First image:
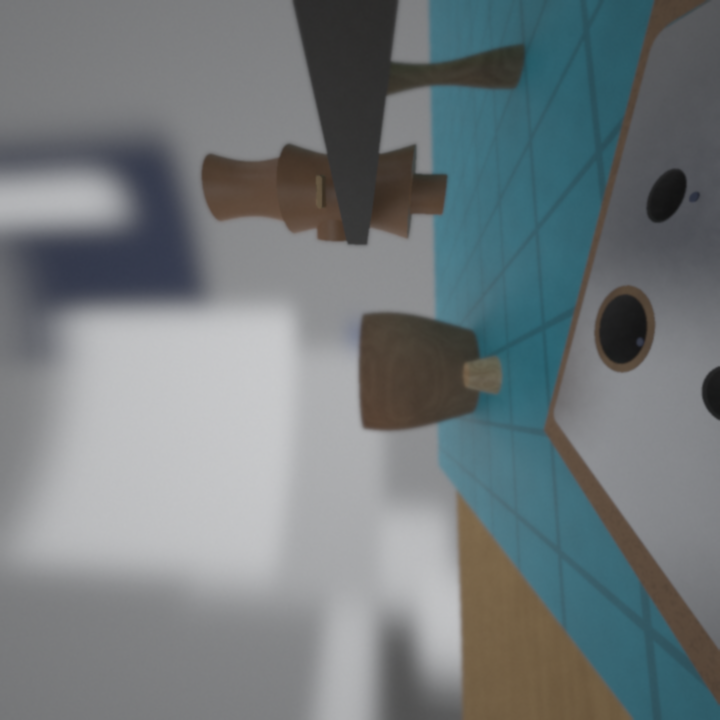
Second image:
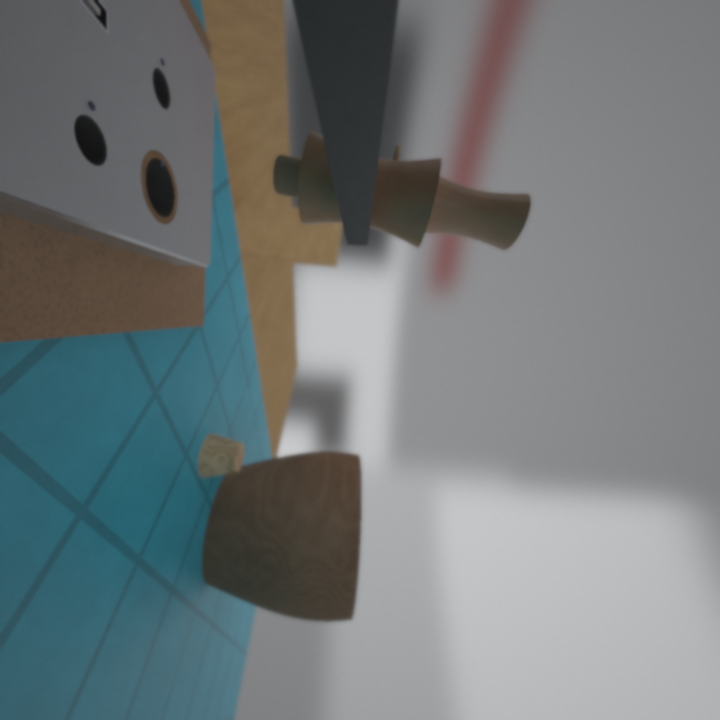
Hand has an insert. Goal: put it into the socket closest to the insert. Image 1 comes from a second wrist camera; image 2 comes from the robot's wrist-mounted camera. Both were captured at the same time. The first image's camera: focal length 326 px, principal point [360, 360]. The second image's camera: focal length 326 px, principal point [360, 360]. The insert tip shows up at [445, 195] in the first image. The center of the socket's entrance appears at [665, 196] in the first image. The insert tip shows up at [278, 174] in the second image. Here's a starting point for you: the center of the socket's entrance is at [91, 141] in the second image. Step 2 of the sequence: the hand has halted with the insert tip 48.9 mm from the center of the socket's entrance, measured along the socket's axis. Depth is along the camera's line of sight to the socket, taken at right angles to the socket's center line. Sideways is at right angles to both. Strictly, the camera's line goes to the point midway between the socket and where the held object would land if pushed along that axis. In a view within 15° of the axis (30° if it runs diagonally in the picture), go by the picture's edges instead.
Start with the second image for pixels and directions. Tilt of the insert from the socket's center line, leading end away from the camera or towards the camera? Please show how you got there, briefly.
If it were straight, the insert would be seen about 78° from end-on
It's seen about 72° from end-on
Its rear end leans 78 - 72 = 6° towards the camera, so its leading end points away from the camera
Answer: Away
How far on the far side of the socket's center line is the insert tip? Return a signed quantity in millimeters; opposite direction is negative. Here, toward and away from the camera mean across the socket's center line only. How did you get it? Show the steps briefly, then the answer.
The second image: leading end at [278, 174], socket at [91, 141]
The first image: leading end at [445, 195], socket at [665, 196]
Let g be the gap along the axis, d the offset away from the second image's camera, and s the offset downward in the second image
s ≈ 2.6 mm
In the second image it looks 38.4 mm out along the axis: 0.83 g + 0.56 d - 0.01 s = 38.4
In the first image it looks -2.8 mm across the axis (down is positive): 0.95 d + 0.33 s = -2.8
Solving: g = 48.9 mm, d = -3.9 mm
Answer: -3.9
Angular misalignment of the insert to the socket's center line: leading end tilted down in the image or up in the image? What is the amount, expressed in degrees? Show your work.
Leading end at [278, 174]
50 mm back along its center line: [464, 213]
If it were straight, that would be at [463, 196]
The difference has a component of 16.2 px down in the image
At about 4.21 px/mm, that's 16.2 / 4.21 = 3.8 mm
Its rear end leans asin(3.8 / 50) = 4° that way, so its leading end points up in the image
Answer: Up, 4°
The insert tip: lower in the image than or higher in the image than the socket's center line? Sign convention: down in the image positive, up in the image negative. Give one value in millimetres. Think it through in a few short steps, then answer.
Leading end at [278, 174], socket at [91, 141]
Gap along the axis ≈ 48.9 mm
Pushed straight in, it lands at [83, 152]
Its miss has a component of 12.5 px down in the image
Scale that way ≈ 4.76 px/mm
Offset = 12.5 / 4.76 = 2.6 mm
Answer: 2.6
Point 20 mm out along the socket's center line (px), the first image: [572, 201]
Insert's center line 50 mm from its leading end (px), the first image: [260, 190]
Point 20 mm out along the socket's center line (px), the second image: [170, 150]
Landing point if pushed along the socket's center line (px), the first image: [657, 183]
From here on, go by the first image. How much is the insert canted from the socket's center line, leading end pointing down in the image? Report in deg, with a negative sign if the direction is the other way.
4
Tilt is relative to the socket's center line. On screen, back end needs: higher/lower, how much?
Lower, 4°
